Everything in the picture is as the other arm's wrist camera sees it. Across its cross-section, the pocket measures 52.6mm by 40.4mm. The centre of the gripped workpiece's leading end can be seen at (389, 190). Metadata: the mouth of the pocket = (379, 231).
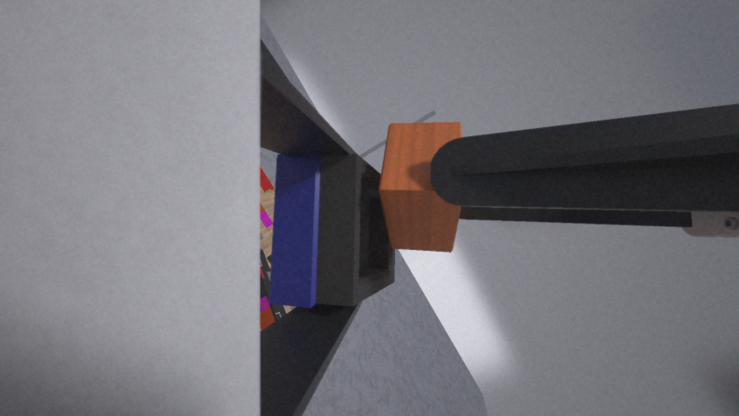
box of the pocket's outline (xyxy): [360, 177, 392, 281]
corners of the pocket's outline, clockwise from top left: (362, 177), (392, 197), (391, 269), (360, 281)
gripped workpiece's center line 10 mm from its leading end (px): (411, 191)
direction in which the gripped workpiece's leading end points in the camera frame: [-0.98, -0.04, 0.19]
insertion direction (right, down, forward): [-0.96, 0.01, 0.29]
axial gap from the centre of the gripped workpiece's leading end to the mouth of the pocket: 6.2 mm
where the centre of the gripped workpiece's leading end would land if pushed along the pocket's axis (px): (376, 191)
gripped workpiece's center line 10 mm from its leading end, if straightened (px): (411, 189)
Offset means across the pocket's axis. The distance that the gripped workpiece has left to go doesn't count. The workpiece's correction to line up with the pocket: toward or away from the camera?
Away
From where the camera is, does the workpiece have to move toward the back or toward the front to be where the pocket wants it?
back
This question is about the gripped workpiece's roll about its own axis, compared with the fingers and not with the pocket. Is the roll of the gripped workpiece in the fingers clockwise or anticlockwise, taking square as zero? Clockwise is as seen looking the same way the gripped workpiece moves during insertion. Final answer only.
clockwise
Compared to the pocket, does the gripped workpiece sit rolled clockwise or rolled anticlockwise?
clockwise
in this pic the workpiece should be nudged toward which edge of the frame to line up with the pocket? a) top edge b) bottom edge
b
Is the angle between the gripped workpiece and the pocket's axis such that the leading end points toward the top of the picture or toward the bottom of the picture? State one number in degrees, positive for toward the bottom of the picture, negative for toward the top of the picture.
-3
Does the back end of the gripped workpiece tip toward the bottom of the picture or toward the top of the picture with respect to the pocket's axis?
down
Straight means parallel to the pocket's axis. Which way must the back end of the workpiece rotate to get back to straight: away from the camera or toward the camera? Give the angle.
Toward the camera, 6°
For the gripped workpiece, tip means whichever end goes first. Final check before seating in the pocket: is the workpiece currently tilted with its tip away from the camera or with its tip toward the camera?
It is tilted with its tip 6° toward the camera.
